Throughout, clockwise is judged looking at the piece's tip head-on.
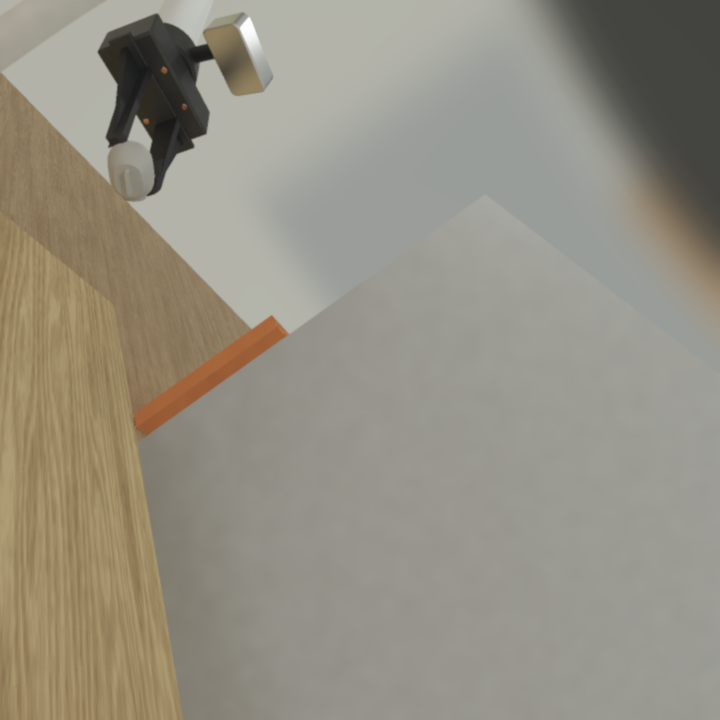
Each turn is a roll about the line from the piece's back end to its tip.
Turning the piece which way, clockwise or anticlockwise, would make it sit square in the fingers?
anticlockwise
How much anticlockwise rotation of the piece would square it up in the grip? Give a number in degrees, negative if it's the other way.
+26.0
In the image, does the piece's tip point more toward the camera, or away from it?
toward
